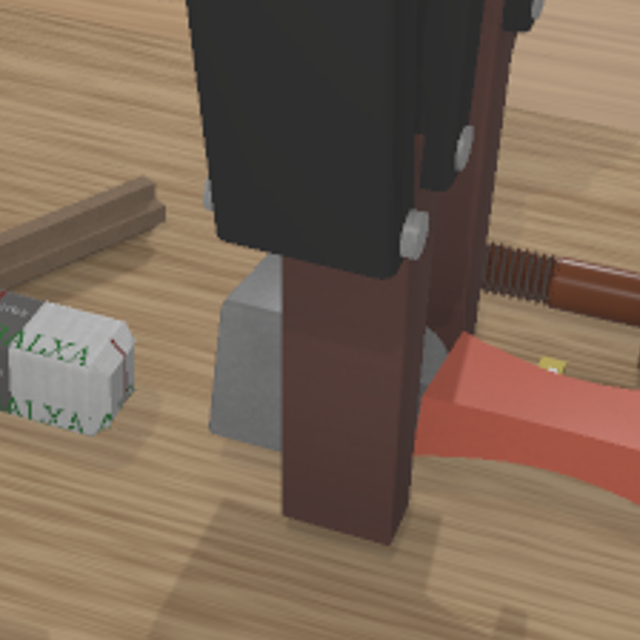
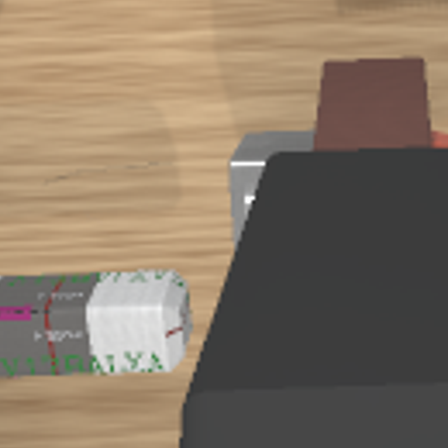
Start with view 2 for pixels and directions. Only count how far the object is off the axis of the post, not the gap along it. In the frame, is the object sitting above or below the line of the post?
Above
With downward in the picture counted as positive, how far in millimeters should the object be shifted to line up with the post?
+15.2 mm
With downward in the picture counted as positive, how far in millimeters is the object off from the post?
-15.2 mm
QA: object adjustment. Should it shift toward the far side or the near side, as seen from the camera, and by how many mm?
Far side, 6.3 mm
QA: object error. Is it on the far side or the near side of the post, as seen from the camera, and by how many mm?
Near side, 6.3 mm
